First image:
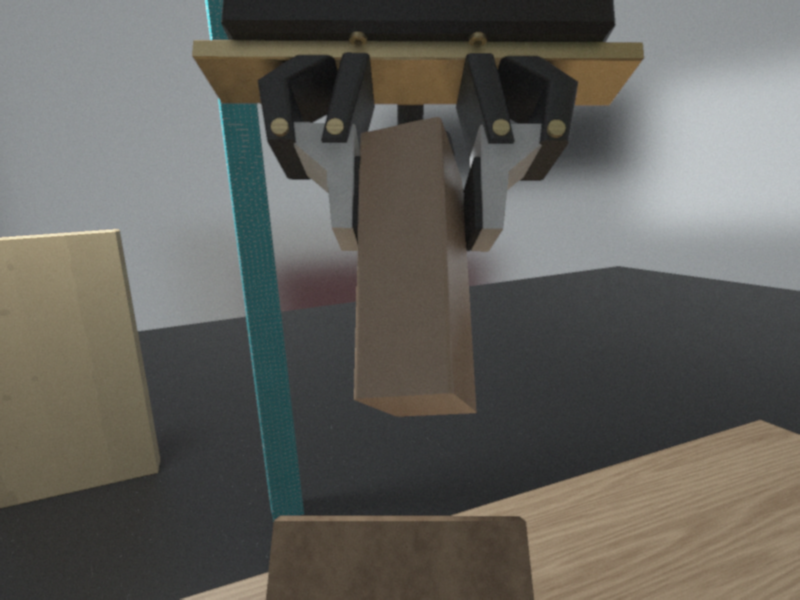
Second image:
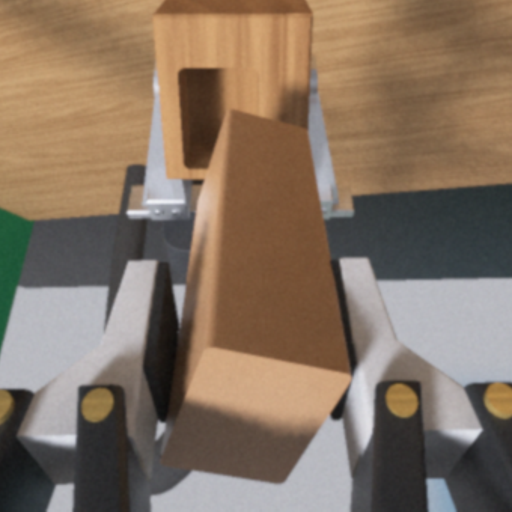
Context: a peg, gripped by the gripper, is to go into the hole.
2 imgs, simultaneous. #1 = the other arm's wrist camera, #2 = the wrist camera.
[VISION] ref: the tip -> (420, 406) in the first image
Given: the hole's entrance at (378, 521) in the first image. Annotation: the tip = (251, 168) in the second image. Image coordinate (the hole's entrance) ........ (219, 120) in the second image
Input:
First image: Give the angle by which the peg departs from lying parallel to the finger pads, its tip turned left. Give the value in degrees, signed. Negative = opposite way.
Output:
-1
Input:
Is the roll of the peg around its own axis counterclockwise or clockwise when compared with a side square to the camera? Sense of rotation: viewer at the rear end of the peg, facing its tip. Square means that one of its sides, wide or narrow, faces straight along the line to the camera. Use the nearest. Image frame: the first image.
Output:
Clockwise
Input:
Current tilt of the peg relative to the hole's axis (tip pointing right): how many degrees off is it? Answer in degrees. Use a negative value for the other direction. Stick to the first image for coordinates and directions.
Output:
0
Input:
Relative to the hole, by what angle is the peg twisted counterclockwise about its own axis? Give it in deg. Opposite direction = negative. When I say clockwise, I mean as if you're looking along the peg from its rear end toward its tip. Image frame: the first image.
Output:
-17
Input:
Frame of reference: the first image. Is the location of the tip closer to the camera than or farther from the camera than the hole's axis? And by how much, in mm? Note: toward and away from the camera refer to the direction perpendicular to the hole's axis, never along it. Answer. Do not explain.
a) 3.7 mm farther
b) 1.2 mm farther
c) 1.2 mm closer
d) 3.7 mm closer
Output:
d
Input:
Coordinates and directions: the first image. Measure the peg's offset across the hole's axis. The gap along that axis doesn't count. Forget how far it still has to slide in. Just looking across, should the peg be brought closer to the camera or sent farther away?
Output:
farther away
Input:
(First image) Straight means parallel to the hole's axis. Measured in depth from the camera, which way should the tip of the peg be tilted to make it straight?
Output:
Toward the camera
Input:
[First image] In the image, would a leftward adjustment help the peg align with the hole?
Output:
Yes
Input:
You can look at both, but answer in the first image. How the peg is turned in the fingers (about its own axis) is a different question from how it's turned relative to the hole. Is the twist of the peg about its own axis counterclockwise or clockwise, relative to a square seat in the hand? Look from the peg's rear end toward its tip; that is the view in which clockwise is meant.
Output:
Clockwise
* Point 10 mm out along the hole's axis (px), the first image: (379, 476)
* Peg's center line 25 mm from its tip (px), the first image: (418, 312)
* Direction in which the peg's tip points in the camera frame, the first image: [0.01, 0.94, -0.35]
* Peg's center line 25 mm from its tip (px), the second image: (250, 226)
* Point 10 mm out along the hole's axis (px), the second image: (217, 133)
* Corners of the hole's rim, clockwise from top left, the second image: (176, 67), (258, 67), (258, 169), (183, 169)
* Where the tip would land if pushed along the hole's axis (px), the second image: (250, 130)
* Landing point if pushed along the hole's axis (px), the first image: (422, 520)
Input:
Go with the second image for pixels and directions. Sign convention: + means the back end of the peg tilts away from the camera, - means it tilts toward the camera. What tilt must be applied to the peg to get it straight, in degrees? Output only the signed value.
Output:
-6
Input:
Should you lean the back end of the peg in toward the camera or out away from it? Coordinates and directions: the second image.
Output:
toward
